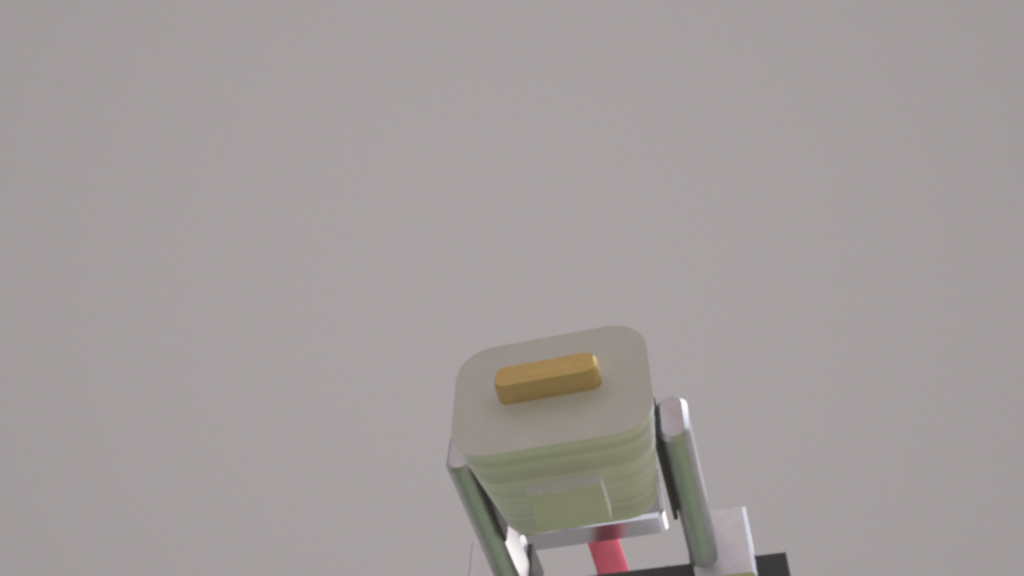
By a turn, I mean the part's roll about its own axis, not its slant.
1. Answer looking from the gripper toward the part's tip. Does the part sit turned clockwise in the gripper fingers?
yes
